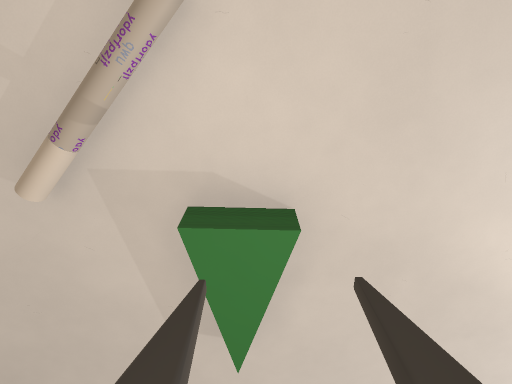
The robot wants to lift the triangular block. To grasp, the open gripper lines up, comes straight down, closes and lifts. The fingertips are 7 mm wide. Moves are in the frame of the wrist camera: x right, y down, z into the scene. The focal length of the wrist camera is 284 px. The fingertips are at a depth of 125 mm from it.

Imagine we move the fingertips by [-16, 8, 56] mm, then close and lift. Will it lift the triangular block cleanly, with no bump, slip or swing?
Yes.
